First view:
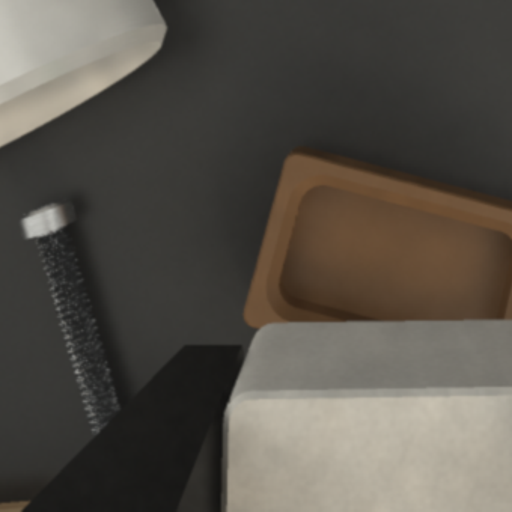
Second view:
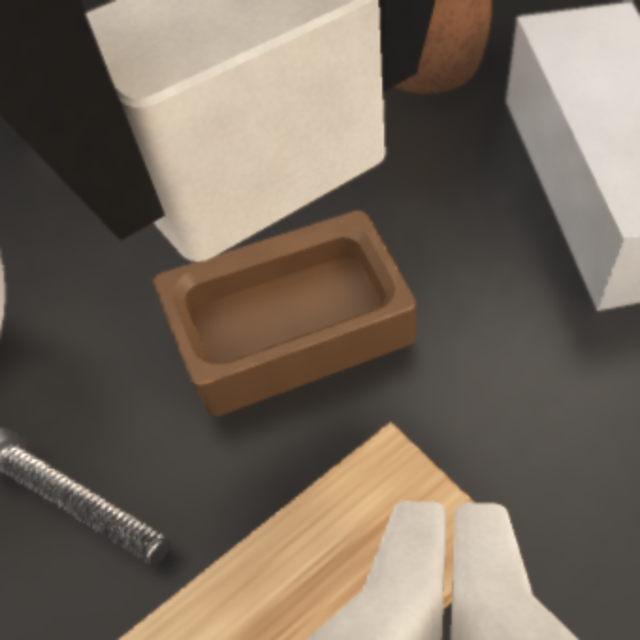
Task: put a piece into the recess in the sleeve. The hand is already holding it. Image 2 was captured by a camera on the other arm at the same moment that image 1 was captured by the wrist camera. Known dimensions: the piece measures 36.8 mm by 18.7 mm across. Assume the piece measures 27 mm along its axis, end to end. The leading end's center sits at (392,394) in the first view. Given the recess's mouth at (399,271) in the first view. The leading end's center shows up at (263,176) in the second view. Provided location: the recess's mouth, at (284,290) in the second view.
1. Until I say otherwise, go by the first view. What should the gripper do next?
Twist the piece 15° clockwise, as seen from its back end. Move the piece 2.4 mm right and 7.6 mm up in the image. Then guide it straight in.
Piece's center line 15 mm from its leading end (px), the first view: (397,439)
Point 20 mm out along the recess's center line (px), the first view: (405,301)
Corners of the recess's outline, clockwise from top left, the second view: (176,283), (352,226), (391,296), (208,361)
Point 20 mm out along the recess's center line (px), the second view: (267,220)
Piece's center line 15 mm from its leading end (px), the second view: (244,93)
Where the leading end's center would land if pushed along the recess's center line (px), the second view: (296,319)
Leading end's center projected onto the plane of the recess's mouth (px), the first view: (385,318)

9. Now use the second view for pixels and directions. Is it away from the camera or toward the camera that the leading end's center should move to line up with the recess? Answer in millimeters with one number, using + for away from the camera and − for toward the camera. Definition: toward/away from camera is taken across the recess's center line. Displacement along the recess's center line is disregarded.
7.9

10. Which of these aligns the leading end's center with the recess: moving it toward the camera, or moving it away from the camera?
Away
